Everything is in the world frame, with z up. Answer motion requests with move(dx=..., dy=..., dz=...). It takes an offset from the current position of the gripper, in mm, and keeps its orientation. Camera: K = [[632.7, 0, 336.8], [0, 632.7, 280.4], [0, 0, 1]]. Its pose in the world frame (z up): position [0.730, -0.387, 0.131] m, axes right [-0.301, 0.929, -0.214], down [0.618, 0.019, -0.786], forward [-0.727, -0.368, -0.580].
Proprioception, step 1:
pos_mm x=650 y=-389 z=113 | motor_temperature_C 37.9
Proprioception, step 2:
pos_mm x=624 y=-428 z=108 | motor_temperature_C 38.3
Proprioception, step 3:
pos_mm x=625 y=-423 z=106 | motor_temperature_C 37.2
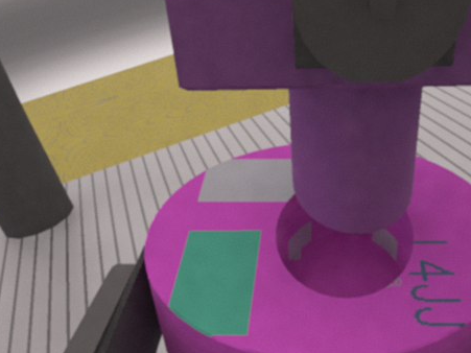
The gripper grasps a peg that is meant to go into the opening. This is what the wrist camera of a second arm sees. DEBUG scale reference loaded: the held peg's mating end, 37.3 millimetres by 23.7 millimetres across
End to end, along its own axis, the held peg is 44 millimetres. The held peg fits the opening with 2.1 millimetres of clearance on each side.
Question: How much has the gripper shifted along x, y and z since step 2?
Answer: x=1 y=5 z=-2

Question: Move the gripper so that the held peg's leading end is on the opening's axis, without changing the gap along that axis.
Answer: move(dx=5, dy=0, dz=0)

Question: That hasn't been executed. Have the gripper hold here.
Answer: move(dx=0, dy=0, dz=0)
